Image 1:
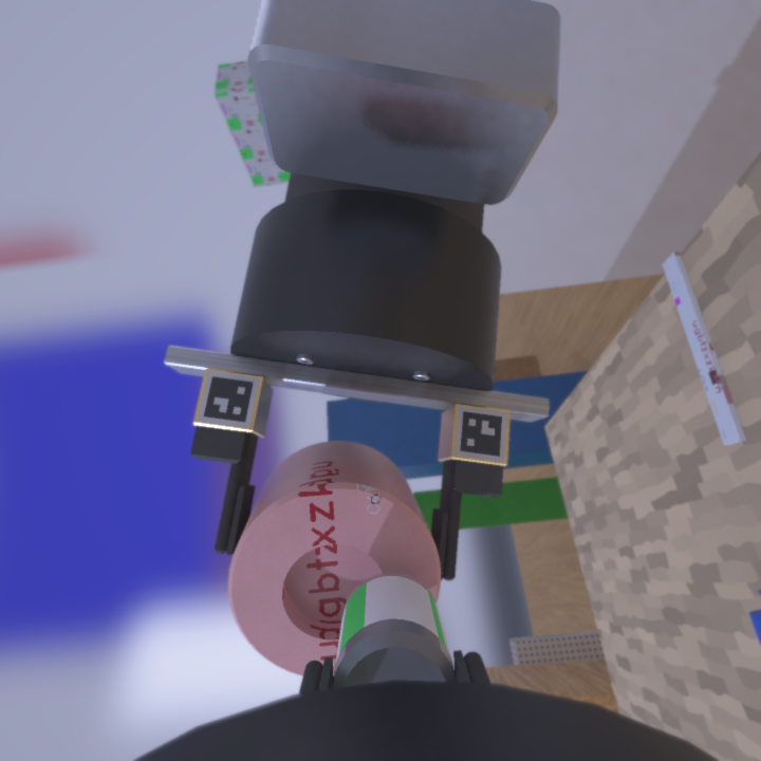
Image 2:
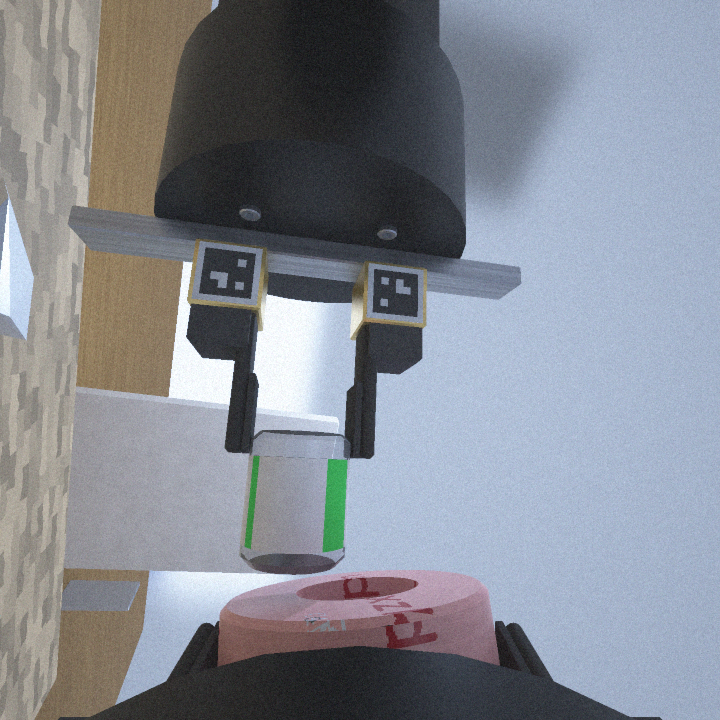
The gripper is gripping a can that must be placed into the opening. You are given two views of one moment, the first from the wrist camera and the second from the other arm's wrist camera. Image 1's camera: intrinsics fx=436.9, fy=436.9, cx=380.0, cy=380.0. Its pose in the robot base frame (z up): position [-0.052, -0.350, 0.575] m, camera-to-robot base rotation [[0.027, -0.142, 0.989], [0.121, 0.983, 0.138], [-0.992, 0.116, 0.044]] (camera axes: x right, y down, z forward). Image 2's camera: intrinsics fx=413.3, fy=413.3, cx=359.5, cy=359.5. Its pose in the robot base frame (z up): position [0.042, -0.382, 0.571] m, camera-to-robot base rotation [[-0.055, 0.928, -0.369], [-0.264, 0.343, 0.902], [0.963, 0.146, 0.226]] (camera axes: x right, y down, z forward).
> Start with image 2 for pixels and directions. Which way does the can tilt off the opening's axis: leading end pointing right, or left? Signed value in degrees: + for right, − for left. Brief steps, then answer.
Leading end at (292, 562)
20 mm back along its center line: (299, 473)
If it were straight, that would be at (291, 473)
The difference has a component of 8.5 px right
At about 4.11 px/mm, that's 8.5 / 4.11 = 2.1 mm
Its tail end leans asin(2.1 / 20) = 6° that way, so its leading end points left
Answer: -6
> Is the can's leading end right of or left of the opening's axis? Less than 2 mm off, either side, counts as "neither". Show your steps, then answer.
Leading end at (292, 562), opening at (357, 587)
Gap along the axis ≈ 5.9 mm
Pushed straight in, it lands at (292, 591)
Its miss has a component of 65.0 px left
Scale that way ≈ 4.45 px/mm
Offset = 65.0 / 4.45 = 14.6 mm
Answer: Left
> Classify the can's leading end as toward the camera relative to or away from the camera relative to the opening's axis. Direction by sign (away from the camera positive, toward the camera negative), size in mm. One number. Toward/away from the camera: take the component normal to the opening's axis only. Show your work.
Image 2: leading end at (292, 562), opening at (357, 587)
Image 1: leading end at (391, 615), opening at (334, 592)
Let g be the gap along the axis, d the offset away from image 2's camera, and s the offset to the right in image 2
s ≈ -14.6 mm
In image 2 it looks 6.1 mm out along the axis: 0.99 g + 0.15 d + 0.01 s = 6.1
In image 1 it looks 5.9 mm out along the axis: 0.55 g + 0.83 d - 0.03 s = 5.9
Solving: g = 5.9 mm, d = 2.7 mm
Answer: 2.7
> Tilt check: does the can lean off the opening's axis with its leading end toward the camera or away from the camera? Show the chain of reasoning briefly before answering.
If it were straight, the can would be seen about 85° from end-on
It's seen about 77° from end-on
Its tail end leans 85 - 77 = 8° toward the camera, so its leading end points away from the camera
Answer: Away
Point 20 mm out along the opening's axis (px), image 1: (334, 648)
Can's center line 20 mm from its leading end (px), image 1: (393, 667)
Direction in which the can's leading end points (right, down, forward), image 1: [0.00, 0.00, 1.00]
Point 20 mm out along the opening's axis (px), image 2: (351, 494)
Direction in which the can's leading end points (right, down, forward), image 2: [-0.04, 0.97, -0.23]
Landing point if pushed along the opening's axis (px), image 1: (388, 601)
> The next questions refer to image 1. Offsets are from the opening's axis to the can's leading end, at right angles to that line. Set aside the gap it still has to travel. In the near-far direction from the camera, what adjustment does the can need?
Move it nearer the camera.
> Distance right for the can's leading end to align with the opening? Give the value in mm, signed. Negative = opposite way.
-14.1
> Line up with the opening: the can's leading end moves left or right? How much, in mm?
Left, 14.1 mm
